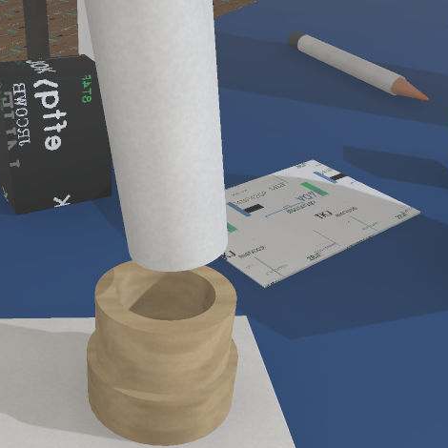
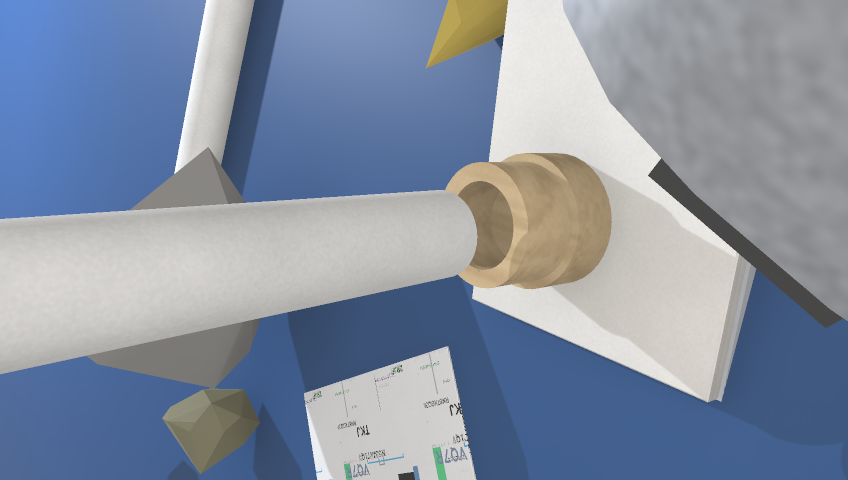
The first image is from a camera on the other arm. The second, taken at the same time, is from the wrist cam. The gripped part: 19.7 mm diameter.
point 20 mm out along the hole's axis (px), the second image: [413, 231]

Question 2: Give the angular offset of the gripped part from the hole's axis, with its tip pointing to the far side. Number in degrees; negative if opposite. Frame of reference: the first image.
3

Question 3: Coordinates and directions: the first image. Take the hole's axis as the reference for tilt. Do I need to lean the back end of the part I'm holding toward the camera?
No.
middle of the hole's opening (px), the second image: [480, 225]
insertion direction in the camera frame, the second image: [0.76, -0.08, 0.64]
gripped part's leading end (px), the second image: [441, 234]
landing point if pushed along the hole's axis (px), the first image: [175, 286]
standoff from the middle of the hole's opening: 9.9 mm

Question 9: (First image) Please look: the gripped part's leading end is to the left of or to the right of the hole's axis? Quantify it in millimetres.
1.8 mm right

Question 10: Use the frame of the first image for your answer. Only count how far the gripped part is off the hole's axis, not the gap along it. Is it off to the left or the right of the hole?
right
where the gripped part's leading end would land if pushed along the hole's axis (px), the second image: [473, 230]
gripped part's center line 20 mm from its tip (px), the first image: [166, 148]
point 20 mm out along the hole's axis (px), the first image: [171, 200]

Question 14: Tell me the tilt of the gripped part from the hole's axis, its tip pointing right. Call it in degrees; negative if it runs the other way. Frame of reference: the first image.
9

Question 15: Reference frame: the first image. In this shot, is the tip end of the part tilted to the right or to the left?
It's tilted to the right.
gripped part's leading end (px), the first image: [177, 244]
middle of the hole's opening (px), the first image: [165, 291]
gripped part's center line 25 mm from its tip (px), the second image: [362, 245]

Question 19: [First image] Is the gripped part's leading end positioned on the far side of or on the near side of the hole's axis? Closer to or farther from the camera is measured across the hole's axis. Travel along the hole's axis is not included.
far side

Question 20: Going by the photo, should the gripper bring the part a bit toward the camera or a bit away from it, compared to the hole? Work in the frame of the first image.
A bit toward the camera, 2.0 mm.
